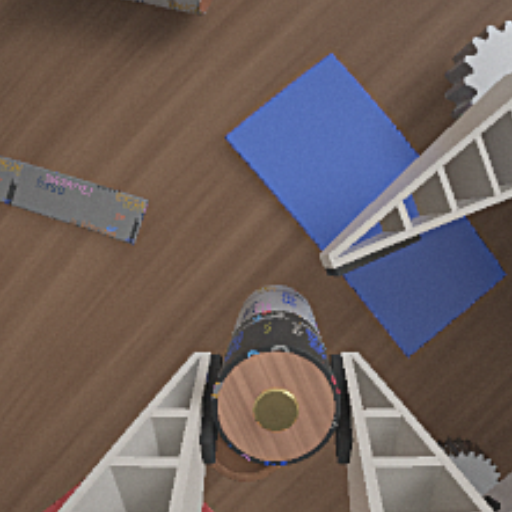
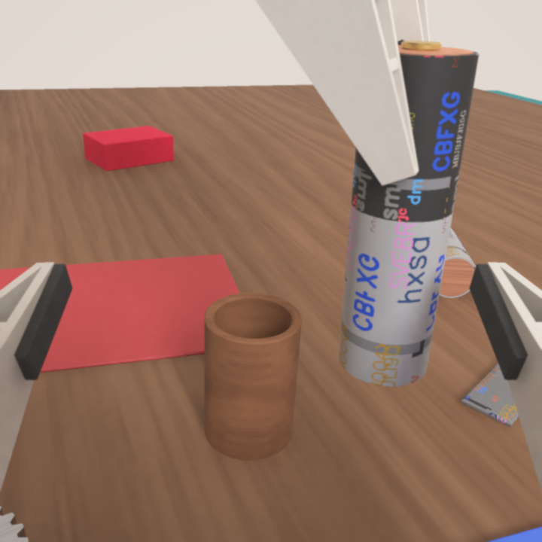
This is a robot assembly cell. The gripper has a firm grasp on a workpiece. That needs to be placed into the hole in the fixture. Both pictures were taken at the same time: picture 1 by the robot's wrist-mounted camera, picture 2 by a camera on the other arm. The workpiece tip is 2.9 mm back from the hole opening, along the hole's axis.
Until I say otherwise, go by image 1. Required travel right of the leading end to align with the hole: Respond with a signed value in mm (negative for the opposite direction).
-6.1
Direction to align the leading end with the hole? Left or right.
left
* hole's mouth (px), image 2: (253, 315)
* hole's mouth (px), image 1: (245, 442)
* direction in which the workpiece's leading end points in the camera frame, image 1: [0.00, -0.27, 0.96]
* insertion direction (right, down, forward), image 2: [-0.05, 0.89, 0.45]
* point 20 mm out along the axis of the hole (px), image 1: (241, 470)
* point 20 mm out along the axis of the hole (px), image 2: (256, 250)
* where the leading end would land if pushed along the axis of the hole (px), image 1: (276, 319)
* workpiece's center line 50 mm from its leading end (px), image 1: (276, 372)
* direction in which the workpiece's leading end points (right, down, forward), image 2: [-0.02, 0.90, 0.43]
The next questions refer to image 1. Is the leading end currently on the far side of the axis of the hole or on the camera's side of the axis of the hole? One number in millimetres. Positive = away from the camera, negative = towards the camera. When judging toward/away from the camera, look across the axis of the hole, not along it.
-38.6
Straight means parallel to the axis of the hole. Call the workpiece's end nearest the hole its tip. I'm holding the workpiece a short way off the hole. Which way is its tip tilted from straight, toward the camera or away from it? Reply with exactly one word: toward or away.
toward
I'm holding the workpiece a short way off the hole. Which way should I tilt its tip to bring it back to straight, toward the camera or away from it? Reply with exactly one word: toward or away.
away
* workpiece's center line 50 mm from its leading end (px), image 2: (407, 154)
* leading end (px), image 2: (382, 360)
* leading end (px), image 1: (276, 321)
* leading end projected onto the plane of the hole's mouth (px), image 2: (380, 370)
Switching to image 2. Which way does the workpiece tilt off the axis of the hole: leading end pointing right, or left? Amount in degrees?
right, 2 degrees
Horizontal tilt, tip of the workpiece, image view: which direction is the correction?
Left
